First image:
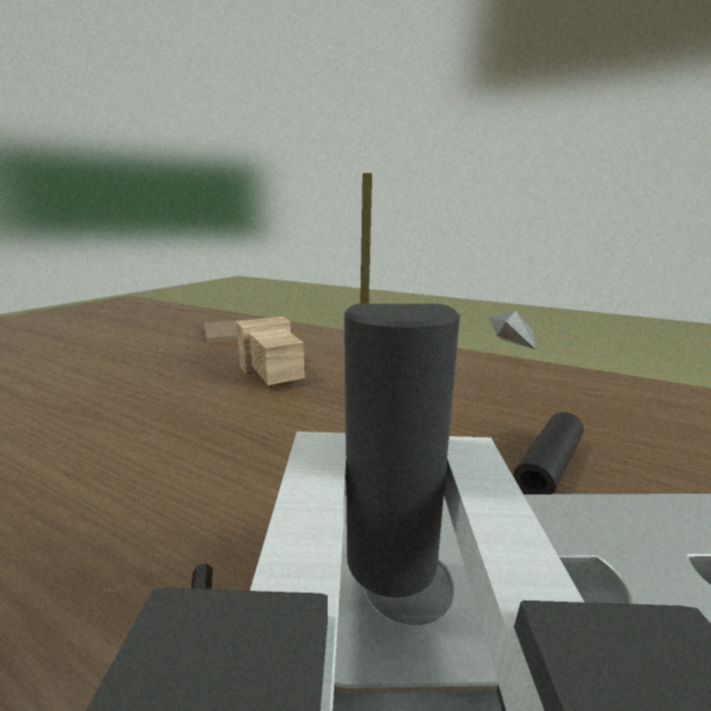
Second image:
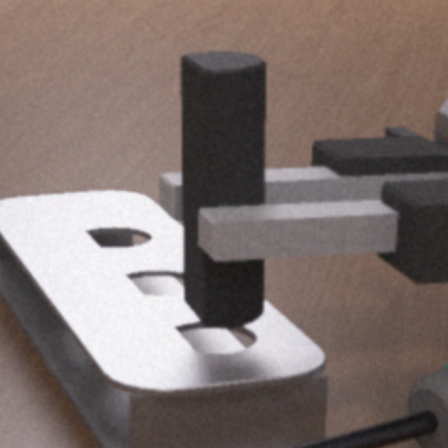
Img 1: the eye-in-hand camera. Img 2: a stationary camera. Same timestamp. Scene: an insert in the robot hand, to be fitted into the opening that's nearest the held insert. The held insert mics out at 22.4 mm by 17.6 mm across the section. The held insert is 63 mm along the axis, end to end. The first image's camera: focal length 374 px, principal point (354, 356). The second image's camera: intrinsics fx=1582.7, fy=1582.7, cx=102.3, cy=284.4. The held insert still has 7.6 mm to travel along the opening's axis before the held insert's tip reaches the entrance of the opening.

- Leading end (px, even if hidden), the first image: (391, 558)
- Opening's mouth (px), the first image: (407, 579)
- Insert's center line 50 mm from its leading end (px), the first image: (398, 370)
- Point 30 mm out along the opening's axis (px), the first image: (415, 483)
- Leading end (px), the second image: (218, 313)
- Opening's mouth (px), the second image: (210, 336)
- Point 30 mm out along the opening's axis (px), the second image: (212, 221)
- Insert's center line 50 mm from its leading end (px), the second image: (218, 114)
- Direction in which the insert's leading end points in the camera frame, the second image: [0.03, 0.94, 0.34]
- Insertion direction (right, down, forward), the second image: [0.01, 0.95, 0.32]
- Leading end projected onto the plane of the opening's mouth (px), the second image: (217, 342)
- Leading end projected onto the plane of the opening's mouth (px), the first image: (390, 580)
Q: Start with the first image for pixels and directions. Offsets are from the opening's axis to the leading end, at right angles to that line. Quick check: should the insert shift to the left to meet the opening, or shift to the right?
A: It should shift to the right.
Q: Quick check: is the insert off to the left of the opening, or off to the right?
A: It's off to the left.
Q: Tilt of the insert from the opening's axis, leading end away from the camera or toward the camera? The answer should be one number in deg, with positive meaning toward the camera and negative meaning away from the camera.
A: 1
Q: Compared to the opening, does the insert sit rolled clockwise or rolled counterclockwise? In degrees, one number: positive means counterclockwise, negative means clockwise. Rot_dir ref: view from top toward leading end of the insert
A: -2
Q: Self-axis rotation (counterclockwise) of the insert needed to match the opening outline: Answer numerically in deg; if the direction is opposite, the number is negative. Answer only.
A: 2
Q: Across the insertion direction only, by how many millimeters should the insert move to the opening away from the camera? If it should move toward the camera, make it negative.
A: +1.2 mm
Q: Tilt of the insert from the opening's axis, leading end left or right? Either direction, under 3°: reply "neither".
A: neither
